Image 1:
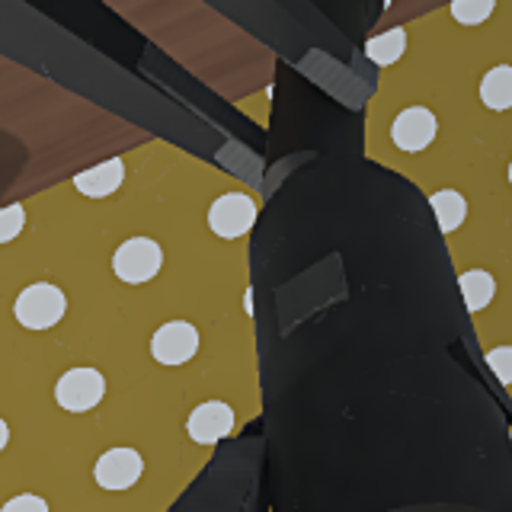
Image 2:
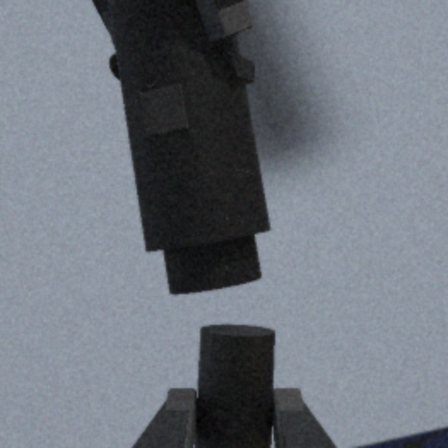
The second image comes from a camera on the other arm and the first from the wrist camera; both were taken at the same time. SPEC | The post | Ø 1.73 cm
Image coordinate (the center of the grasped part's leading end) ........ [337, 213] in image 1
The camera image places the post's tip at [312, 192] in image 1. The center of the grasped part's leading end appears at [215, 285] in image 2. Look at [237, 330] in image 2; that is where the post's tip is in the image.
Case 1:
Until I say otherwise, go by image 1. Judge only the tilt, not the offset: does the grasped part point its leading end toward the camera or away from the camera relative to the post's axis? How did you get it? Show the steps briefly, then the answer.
Leading end at [337, 213]
50 mm back along its center line: [380, 414]
If it were straight, that would be at [327, 464]
The difference has a component of 46.4 px toward the camera
At about 5.62 px/mm, that's 46.4 / 5.62 = 8.3 mm
Its tail end leans asin(8.3 / 50) = 10° that way, so its leading end points away from the camera
So: Away
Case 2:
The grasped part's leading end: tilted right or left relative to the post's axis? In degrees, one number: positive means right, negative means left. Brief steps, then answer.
Leading end at [337, 213]
50 mm back along its center line: [380, 414]
If it were straight, that would be at [327, 464]
The difference has a component of 49.5 px right
At about 7.81 px/mm, that's 49.5 / 7.81 = 6.3 mm
Its tail end leans asin(6.3 / 50) = 7° that way, so its leading end points left
So: -7
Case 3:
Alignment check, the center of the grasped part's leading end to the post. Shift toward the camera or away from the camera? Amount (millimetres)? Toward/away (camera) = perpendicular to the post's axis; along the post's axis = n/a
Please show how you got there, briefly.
Image 1: leading end at [337, 213], post at [312, 192]
Image 2: leading end at [215, 285], post at [237, 330]
Let g be the gap along the axis, d the offset away from image 1's camera, and s the offset to the right in image 1
s ≈ 4.3 mm
In image 1 it looks 3.1 mm out along the axis: 0.62 g + 0.78 d - 0.01 s = 3.1
In image 2 it looks 9.7 mm out along the axis: 0.99 g + 0.09 d + 0.12 s = 9.7
Solving: g = 9.6 mm, d = -3.6 mm
So: 3.6 mm away
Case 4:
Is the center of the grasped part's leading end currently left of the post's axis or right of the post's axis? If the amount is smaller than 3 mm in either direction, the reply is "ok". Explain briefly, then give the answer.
Leading end at [337, 213], post at [312, 192]
Gap along the axis ≈ 9.6 mm
Pushed straight on, it lands at [339, 176]
Its miss has a component of 25.7 px right
Scale that way ≈ 6.03 px/mm
Offset = 25.7 / 6.03 = 4.3 mm
So: Right
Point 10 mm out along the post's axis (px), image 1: [310, 232]
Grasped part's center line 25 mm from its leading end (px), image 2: [198, 179]
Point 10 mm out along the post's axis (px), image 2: [239, 285]
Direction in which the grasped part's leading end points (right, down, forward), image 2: [0.17, 0.98, -0.13]
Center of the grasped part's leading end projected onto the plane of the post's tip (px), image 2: [214, 328]
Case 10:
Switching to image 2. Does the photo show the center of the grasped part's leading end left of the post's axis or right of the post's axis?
Left
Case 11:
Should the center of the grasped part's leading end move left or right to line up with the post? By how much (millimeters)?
5.5 mm right
